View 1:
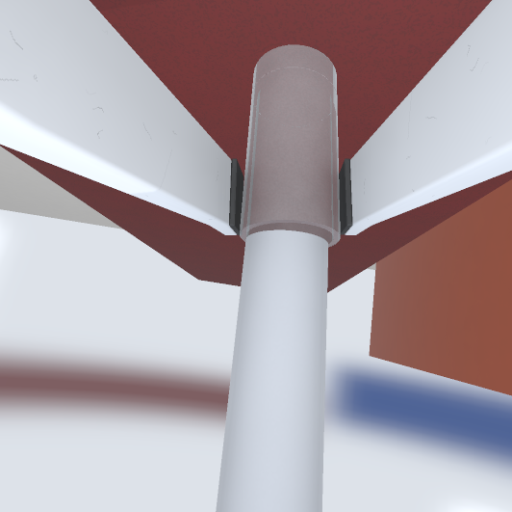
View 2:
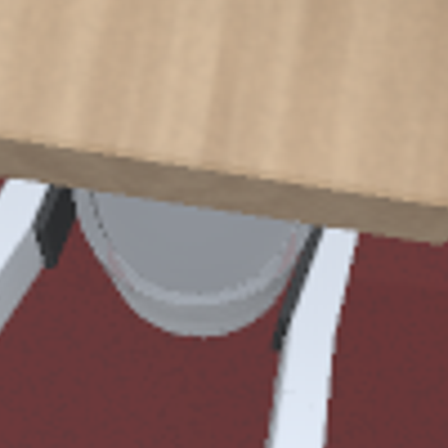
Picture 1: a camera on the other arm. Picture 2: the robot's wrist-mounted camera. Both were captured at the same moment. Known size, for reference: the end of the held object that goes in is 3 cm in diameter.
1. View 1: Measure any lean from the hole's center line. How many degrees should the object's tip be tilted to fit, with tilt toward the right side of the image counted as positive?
-2°
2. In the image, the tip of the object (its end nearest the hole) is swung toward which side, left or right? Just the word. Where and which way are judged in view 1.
right
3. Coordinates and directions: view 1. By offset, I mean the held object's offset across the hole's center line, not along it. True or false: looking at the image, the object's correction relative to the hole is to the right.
True
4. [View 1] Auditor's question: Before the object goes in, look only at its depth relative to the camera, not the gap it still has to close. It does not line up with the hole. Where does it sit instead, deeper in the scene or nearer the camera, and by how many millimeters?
Nearer the camera, 2.1 mm
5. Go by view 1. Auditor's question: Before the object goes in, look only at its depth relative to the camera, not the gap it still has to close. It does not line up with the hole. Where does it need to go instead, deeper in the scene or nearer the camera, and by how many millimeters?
Deeper in the scene, 2.1 mm
